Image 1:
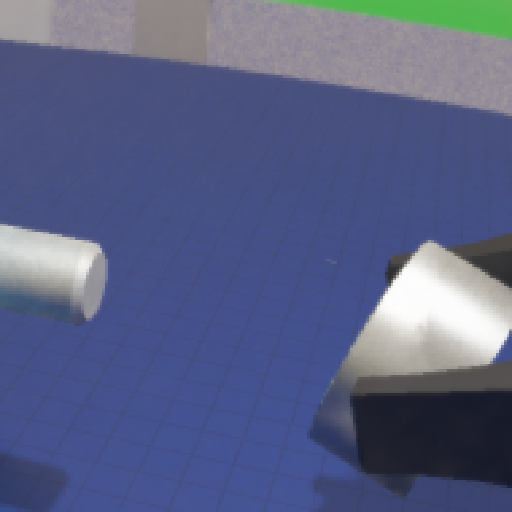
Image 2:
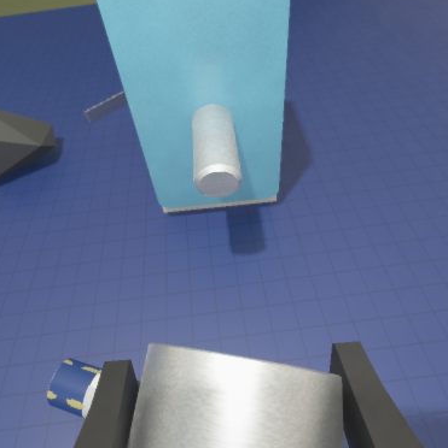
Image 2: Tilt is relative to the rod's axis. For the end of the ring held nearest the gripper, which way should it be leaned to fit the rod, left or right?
right

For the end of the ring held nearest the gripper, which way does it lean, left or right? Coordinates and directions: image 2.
left

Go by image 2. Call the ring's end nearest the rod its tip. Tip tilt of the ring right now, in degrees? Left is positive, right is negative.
-13°

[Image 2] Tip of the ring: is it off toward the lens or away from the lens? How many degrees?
Toward the lens, 16°

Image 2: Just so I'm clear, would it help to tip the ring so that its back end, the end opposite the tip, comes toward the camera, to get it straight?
Yes

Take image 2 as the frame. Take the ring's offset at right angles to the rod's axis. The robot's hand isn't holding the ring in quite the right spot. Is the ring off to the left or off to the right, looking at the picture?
It's off to the right.

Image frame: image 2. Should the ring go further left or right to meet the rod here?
left

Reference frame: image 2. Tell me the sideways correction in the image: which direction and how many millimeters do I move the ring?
Left, 1.2 mm
